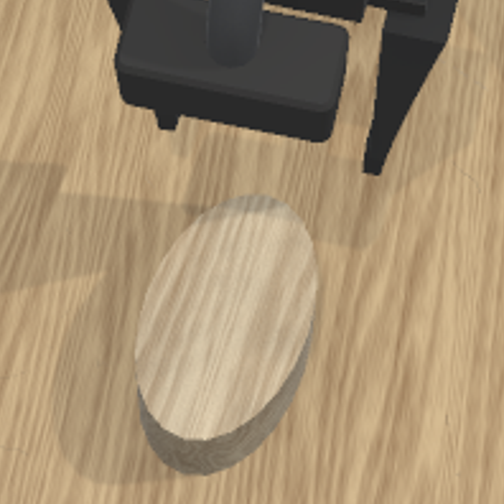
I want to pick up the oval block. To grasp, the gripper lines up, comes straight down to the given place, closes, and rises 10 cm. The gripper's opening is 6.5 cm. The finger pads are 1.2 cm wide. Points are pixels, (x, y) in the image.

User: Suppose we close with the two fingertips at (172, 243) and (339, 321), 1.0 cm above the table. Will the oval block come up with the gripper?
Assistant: Yes
